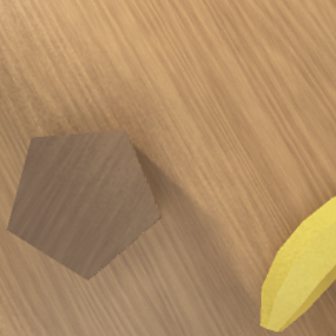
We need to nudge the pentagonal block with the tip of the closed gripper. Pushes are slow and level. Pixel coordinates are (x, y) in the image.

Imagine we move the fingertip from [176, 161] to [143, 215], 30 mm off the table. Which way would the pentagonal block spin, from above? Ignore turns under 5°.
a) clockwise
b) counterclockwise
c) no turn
a

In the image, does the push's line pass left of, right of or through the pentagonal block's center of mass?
Right of it

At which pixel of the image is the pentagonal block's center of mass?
[89, 199]

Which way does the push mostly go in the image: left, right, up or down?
down
